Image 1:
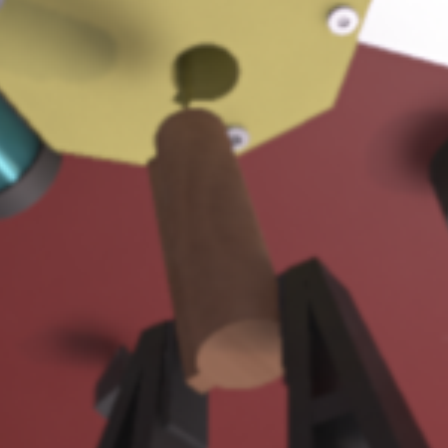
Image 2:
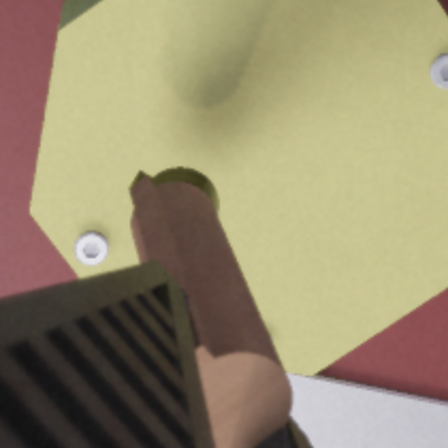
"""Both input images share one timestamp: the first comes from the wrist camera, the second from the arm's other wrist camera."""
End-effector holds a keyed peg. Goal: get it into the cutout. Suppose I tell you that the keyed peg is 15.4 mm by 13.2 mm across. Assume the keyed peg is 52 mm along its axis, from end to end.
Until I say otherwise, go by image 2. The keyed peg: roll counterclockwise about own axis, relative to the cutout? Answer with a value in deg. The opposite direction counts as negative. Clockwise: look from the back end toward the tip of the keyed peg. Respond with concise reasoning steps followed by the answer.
Across its tip, its midline runs from (140, 248) to (206, 195)
Matched to the cutout, that would run from (150, 256) to (197, 187)
So it's rolled about 18° clockwise
So: -18
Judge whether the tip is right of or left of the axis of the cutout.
left
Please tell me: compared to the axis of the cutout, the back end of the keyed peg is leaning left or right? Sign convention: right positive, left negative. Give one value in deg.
+4
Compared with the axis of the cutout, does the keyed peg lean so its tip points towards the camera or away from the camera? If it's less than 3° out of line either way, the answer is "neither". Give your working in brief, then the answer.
Tip at (173, 222)
50 mm back along its center line: (234, 396)
If it were straight, that would be at (199, 364)
The difference has a component of 39.7 px away from the camera
At about 7.93 px/mm, that's 39.7 / 7.93 = 5.0 mm
Its back end leans asin(5.0 / 50) = 6° that way, so its tip points towards the camera
So: towards
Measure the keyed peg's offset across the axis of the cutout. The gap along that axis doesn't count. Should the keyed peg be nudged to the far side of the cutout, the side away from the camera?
Yes
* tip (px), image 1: (191, 139)
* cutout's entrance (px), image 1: (205, 73)
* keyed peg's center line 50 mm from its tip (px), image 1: (245, 346)
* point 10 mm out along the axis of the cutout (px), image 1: (208, 103)
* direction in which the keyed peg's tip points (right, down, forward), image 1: [-0.19, -0.46, 0.87]
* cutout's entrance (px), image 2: (179, 205)
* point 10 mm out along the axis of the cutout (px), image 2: (183, 225)
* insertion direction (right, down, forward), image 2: [-0.06, -0.26, 0.97]
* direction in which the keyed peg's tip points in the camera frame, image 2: [-0.14, -0.34, 0.93]
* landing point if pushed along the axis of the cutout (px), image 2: (166, 186)
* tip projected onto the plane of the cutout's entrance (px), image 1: (186, 81)
